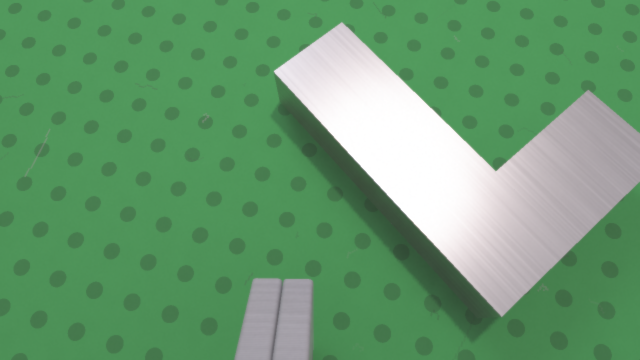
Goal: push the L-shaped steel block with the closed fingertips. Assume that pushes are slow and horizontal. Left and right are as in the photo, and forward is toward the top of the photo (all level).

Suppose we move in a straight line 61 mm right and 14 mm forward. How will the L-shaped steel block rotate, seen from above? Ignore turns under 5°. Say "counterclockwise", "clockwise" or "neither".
counterclockwise
